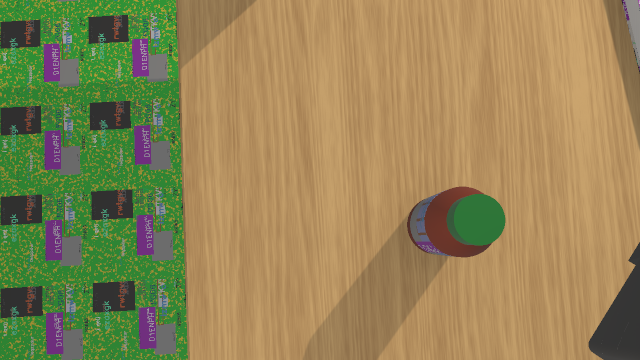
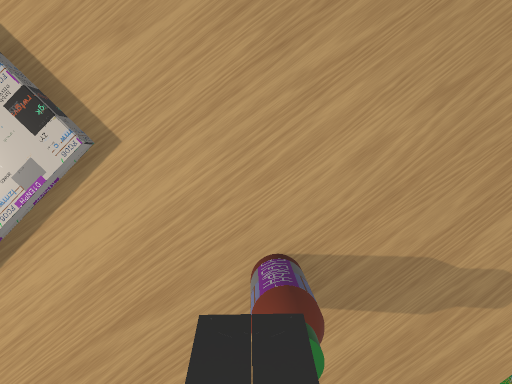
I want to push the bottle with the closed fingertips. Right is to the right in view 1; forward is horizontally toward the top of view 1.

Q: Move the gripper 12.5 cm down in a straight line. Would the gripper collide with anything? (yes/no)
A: no
